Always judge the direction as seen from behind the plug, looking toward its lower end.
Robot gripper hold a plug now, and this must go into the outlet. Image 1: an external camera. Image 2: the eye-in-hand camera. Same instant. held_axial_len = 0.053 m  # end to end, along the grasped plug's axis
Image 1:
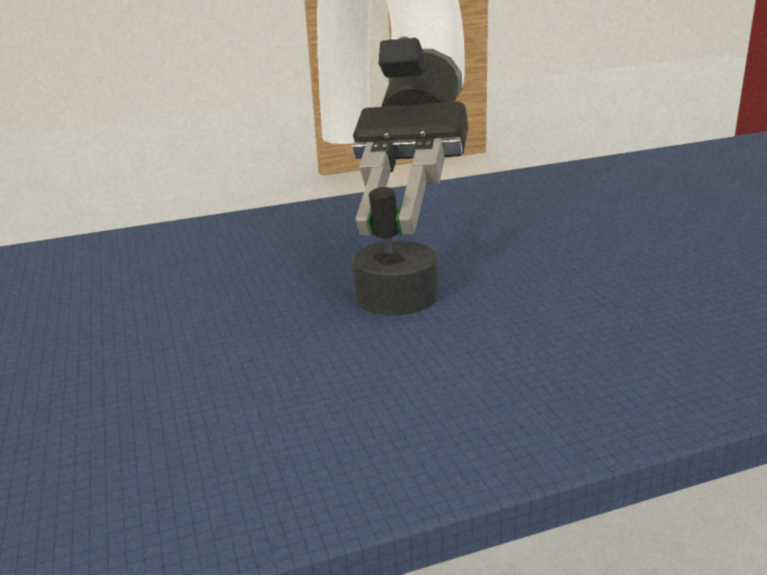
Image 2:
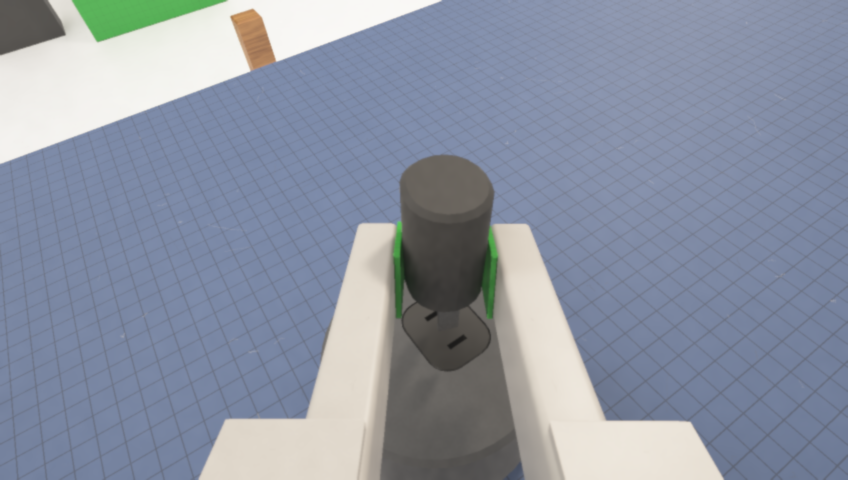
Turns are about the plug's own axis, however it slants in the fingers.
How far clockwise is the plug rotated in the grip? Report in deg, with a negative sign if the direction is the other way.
-17
